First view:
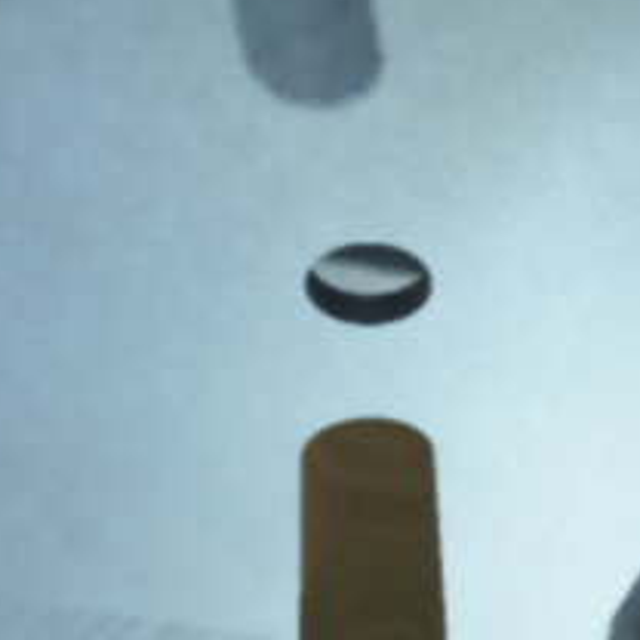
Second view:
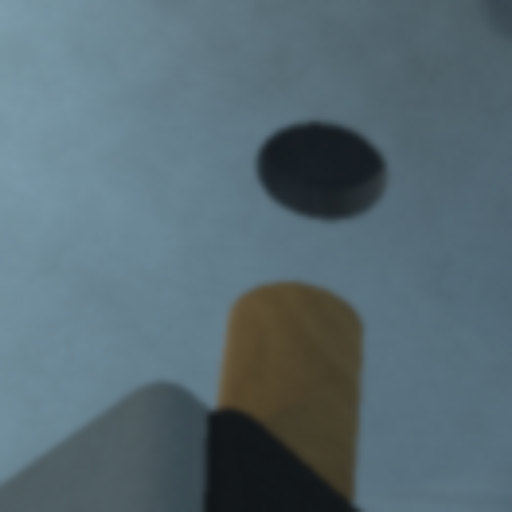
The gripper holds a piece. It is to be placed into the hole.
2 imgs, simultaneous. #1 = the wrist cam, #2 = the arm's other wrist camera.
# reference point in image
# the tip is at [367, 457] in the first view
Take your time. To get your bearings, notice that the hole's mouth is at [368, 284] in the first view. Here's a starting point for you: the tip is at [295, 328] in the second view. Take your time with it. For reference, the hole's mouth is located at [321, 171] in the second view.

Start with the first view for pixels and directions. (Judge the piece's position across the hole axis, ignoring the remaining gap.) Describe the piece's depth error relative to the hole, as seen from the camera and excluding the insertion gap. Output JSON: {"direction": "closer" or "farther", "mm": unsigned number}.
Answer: {"direction": "farther", "mm": 1}
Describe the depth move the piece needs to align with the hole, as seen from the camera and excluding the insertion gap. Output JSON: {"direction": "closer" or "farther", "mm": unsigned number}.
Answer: {"direction": "closer", "mm": 1}
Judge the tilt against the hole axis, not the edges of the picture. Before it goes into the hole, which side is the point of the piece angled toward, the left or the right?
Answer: It's angled toward the left.
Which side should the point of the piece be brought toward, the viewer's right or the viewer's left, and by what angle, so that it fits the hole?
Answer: The viewer's right, 3°
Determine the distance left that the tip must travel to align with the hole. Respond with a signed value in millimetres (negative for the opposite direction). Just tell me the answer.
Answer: 0
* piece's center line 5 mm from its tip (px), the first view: [370, 545]
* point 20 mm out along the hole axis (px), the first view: [364, 614]
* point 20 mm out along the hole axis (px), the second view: [287, 469]
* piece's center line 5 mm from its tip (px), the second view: [288, 409]
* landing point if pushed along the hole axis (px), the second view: [313, 177]
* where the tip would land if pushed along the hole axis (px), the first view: [369, 292]
